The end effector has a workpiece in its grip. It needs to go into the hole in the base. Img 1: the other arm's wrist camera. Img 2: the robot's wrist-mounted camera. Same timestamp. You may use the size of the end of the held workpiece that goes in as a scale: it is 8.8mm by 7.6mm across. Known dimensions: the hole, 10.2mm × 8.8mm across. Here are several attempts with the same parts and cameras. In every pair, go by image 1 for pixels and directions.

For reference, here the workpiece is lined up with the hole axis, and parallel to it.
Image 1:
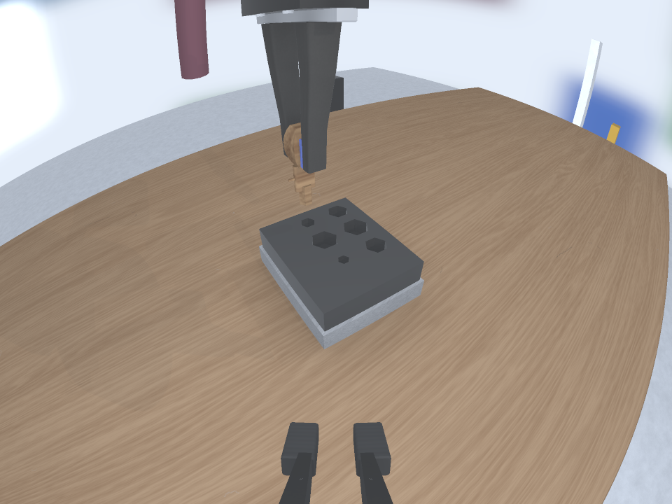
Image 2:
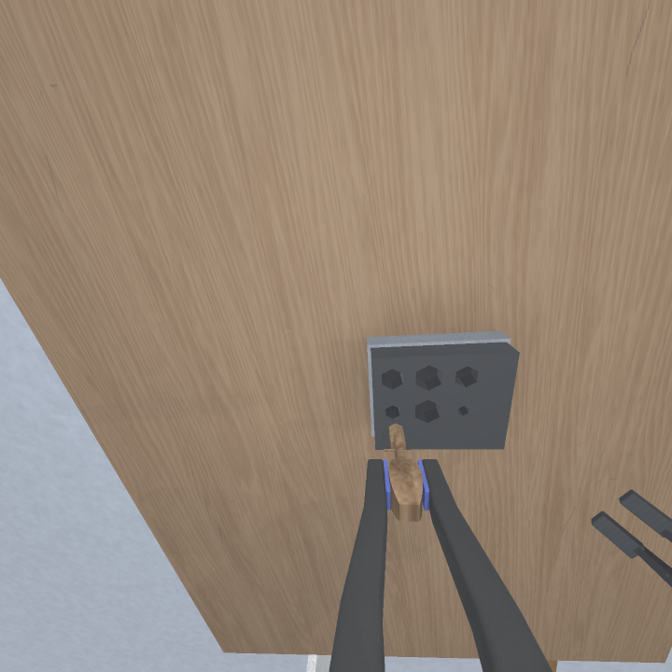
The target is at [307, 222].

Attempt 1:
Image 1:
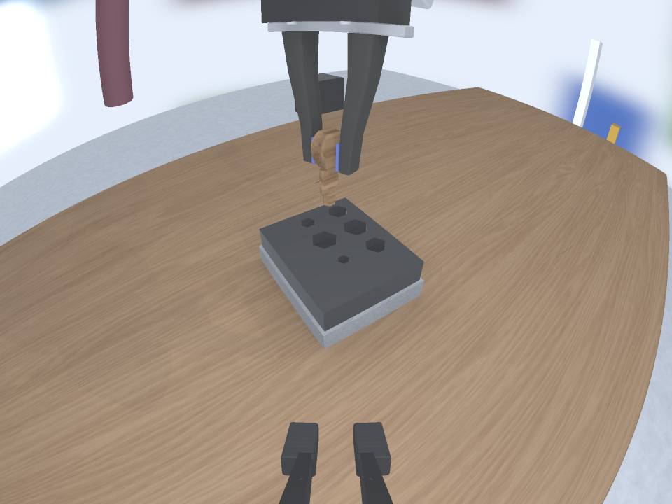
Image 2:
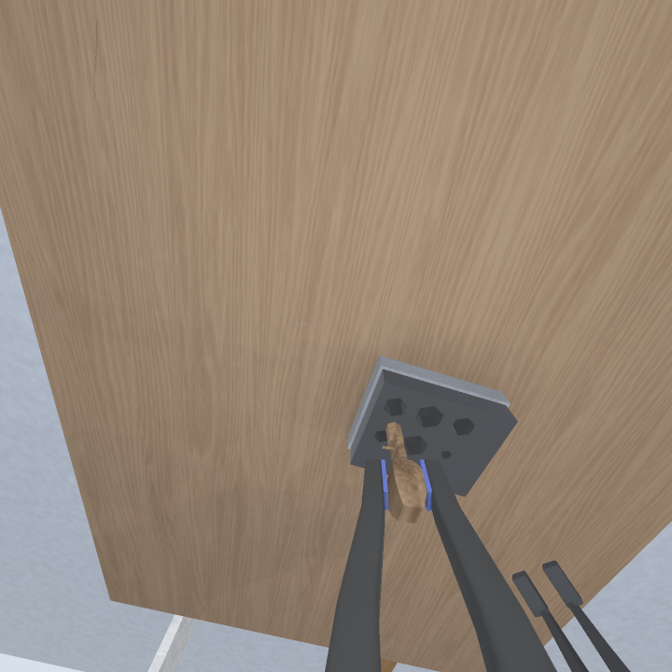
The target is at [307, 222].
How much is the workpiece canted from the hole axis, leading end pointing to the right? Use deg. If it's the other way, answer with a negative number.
-1

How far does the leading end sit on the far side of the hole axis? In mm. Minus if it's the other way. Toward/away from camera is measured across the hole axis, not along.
8

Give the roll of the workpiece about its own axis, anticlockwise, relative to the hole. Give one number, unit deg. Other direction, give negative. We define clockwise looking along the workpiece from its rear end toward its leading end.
7

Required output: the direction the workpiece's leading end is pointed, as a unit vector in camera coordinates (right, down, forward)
[-0.02, 0.72, 0.69]

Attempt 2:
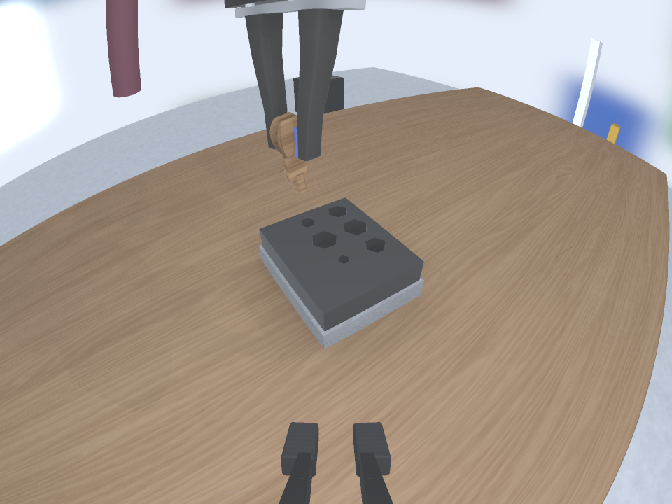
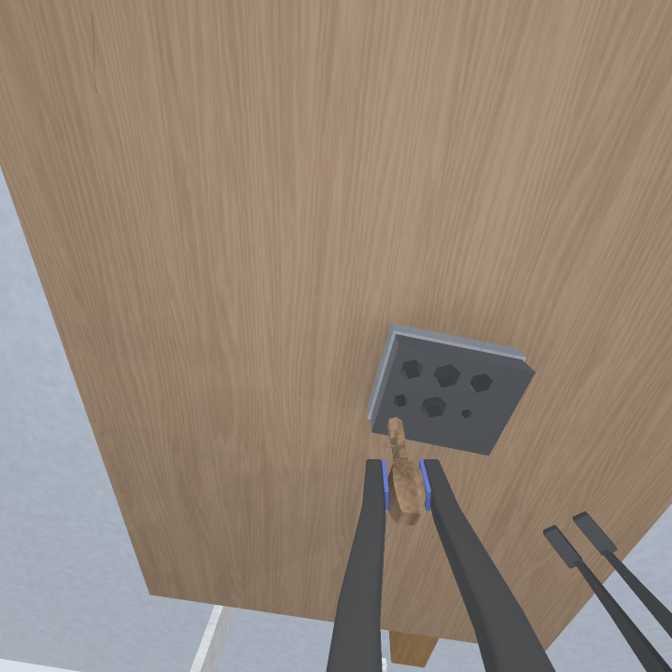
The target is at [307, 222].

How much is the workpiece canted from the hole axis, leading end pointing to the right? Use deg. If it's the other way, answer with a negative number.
6

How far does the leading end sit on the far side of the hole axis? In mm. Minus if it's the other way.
6

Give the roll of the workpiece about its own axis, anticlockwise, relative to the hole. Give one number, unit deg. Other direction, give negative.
4

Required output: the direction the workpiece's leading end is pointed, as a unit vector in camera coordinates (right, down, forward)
[0.10, 0.67, 0.74]
